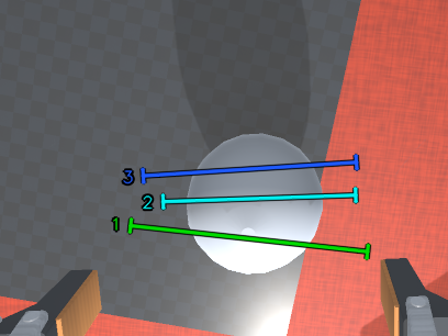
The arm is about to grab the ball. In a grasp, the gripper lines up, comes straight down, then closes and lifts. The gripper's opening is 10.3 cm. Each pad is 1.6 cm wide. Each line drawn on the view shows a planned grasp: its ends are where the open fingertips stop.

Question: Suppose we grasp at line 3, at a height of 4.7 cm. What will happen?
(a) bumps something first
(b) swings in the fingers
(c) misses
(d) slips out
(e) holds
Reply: d
